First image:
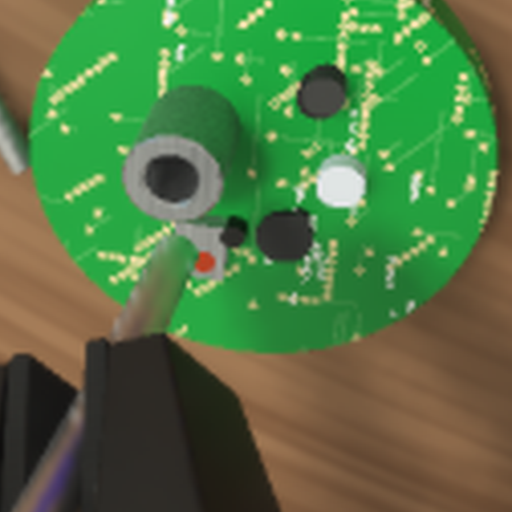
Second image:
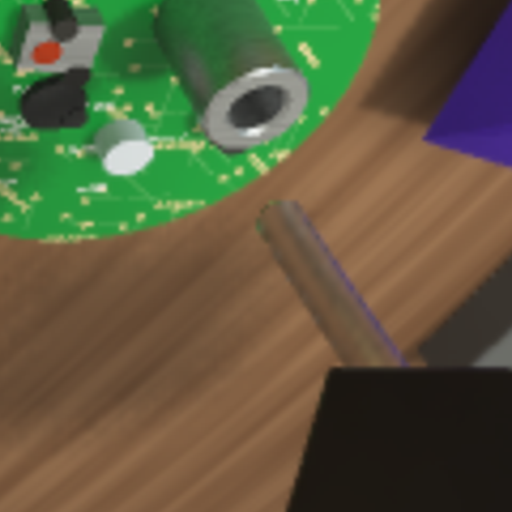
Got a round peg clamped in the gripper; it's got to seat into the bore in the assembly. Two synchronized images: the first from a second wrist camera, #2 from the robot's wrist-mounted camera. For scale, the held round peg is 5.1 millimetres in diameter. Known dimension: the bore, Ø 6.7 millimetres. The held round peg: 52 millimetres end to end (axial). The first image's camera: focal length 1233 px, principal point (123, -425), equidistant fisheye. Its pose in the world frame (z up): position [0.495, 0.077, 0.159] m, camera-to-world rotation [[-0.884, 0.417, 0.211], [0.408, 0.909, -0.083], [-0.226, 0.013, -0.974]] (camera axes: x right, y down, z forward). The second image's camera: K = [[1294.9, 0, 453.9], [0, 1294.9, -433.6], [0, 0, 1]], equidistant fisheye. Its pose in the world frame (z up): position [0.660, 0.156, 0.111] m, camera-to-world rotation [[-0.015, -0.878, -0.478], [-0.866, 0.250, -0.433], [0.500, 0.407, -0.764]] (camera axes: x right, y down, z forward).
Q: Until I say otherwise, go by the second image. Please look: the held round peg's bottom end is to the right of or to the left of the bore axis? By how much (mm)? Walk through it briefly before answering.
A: Tip at (275, 212), bore at (258, 111)
Gap along the axis ≈ 11.6 mm
Pushed straight in, it lands at (229, 132)
Its miss has a component of 35.6 px left
Scale that way ≈ 9.3 px/mm
Offset = 35.6 / 9.3 = 3.8 mm
=> 3.8 mm left

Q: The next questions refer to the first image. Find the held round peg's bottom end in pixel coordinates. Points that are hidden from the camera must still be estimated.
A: (178, 250)

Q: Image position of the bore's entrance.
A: (171, 181)

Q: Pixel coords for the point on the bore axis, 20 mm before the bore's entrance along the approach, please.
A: (134, 266)

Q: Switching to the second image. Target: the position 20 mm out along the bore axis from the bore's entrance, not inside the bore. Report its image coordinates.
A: (343, 250)

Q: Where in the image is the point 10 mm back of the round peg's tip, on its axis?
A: (320, 283)

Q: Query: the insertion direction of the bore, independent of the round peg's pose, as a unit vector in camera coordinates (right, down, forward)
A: [-0.50, -0.41, 0.76]

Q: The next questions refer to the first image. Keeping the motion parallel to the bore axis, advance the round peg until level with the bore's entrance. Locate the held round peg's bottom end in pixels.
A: (196, 201)
